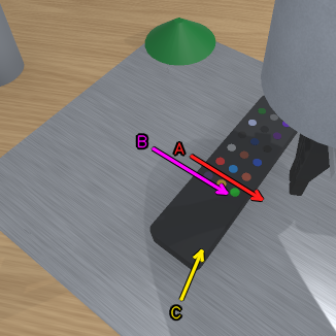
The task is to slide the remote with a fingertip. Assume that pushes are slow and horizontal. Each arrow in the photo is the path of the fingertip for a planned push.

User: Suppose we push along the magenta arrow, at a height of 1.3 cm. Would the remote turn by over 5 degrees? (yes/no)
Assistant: yes
